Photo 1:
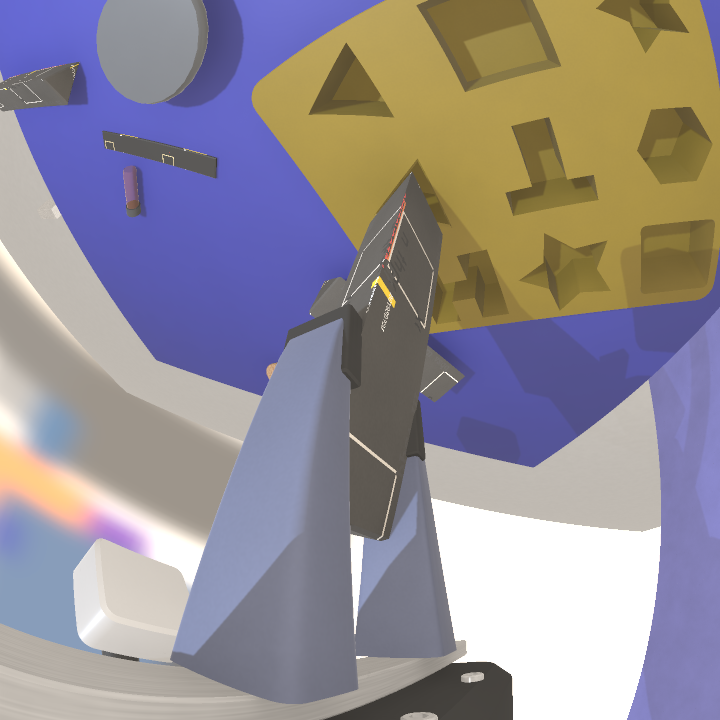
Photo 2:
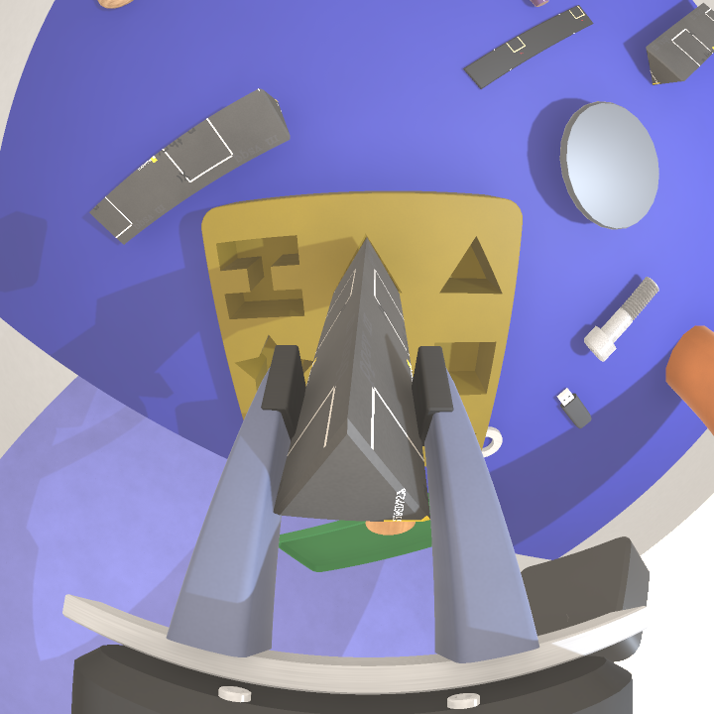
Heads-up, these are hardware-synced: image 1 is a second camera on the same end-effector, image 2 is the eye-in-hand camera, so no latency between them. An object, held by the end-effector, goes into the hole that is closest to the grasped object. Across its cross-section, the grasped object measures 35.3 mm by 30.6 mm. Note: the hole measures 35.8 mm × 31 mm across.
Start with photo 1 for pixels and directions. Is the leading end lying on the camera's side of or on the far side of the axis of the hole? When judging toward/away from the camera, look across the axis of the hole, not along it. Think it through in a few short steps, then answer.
Photo 1: leading end at (408, 209), hole at (414, 201)
Photo 2: leading end at (366, 274), hole at (366, 274)
Let g be the gap along the axis, d the offset away from photo 1's camera, and s the offset to the right in photo 1
s ≈ -1.4 mm
In photo 1 it looks 4.5 mm out along the axis: 0.5 g + 0.87 d + 0.01 s = 4.5
In photo 2 it looks 0.0 mm out along the axis: 0.28 g - 0.66 d + 0.7 s = 0.0
Solving: g = 6.7 mm, d = 1.3 mm
Answer: far side
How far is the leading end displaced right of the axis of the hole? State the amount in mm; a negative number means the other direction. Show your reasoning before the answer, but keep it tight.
Leading end at (408, 209), hole at (414, 201)
Gap along the axis ≈ 6.8 mm
Pushed straight in, it lands at (411, 202)
Its miss has a component of 2.9 px left
Scale that way ≈ 2.11 px/mm
Offset = 2.9 / 2.11 = 1.4 mm
Answer: -1.4
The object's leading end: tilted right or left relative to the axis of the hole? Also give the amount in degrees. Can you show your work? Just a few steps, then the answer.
Leading end at (408, 209)
50 mm back along its center line: (388, 279)
If it were straight, that would be at (382, 277)
The difference has a component of 6.7 px right
At about 2.8 px/mm, that's 6.7 / 2.8 = 2.4 mm
Its tail end leans asin(2.4 / 50) = 3° that way, so its leading end points left
Answer: 3° left
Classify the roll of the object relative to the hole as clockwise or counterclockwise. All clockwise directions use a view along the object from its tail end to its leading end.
clockwise
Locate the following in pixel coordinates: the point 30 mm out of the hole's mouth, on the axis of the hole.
(402, 234)
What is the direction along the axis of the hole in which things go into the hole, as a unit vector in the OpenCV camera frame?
[0.28, -0.80, 0.53]
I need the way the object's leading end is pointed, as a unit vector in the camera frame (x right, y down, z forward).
[0.24, -0.81, 0.53]
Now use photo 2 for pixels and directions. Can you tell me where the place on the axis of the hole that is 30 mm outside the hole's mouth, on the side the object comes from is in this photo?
(367, 292)
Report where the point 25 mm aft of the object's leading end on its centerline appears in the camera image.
(365, 291)
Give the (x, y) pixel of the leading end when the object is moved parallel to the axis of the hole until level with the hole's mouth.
(366, 271)
